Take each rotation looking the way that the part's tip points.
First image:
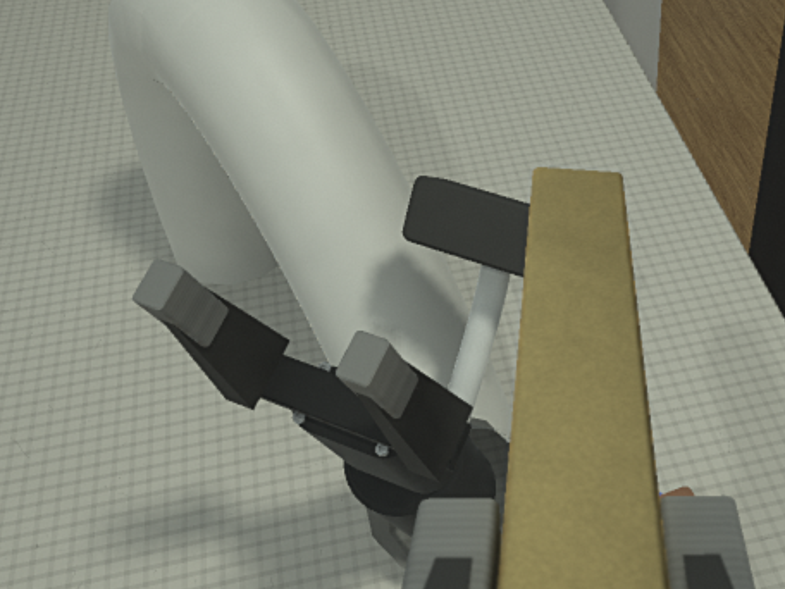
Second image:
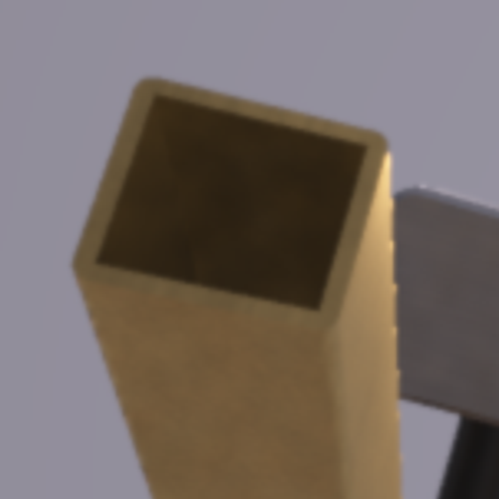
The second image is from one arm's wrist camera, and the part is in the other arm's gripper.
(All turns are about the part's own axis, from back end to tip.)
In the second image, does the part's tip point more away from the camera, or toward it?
toward

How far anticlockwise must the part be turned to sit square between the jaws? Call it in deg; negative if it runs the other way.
5
